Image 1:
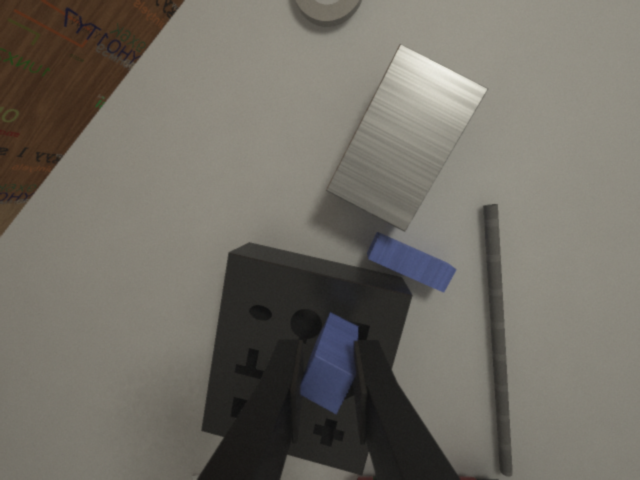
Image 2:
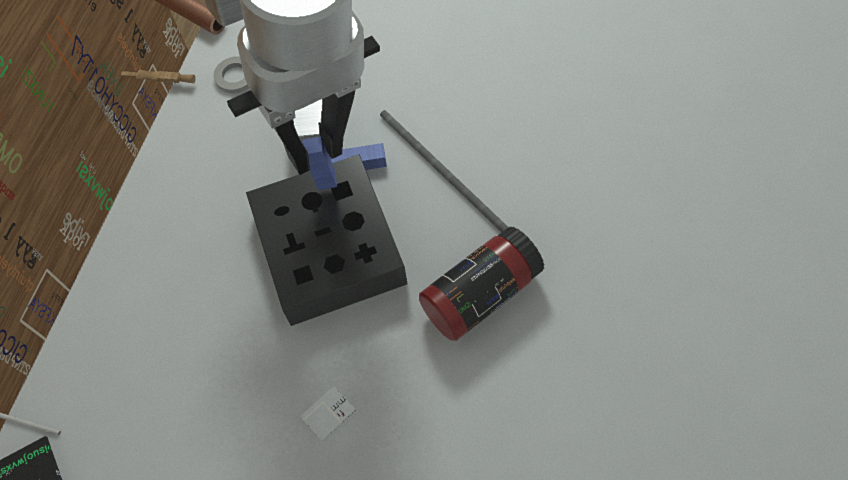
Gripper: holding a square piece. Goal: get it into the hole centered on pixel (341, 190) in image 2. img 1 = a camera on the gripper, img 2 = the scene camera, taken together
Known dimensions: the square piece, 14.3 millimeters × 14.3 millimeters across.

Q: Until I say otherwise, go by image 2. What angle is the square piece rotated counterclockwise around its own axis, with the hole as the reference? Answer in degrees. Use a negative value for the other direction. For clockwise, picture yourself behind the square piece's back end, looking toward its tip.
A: -13

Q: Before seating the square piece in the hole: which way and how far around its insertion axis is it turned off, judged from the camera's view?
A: clockwise 13°

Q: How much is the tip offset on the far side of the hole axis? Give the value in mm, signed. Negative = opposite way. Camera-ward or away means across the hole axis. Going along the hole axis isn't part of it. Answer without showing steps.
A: 4.6

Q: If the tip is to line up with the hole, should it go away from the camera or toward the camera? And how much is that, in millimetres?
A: Toward, 4.6 mm

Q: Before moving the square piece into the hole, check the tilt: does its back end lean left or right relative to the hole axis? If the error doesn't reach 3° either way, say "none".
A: Left

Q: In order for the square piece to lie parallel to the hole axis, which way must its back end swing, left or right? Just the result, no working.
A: Right

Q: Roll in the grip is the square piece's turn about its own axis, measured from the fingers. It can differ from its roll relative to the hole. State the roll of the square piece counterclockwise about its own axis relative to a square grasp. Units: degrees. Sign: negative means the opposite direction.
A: -26

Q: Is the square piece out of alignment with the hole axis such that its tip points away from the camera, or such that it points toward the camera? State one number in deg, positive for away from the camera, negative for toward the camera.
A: -5

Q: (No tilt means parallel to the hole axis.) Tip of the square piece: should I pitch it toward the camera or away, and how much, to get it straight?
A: Away, 5°
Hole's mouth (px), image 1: (352, 335)
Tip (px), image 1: (337, 332)
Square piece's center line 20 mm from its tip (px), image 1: (333, 351)
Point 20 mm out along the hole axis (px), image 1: (352, 357)
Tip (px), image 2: (327, 181)
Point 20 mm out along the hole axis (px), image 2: (338, 177)
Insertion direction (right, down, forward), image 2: [0.05, 0.46, 0.89]
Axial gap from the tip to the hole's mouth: 11.1 mm
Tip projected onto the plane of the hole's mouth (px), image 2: (329, 188)
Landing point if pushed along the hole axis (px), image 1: (338, 322)

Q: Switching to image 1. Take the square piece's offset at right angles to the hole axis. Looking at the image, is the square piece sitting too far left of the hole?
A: Yes

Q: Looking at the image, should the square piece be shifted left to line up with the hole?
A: No

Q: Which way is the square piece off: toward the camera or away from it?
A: Toward the camera, 6.6 mm.
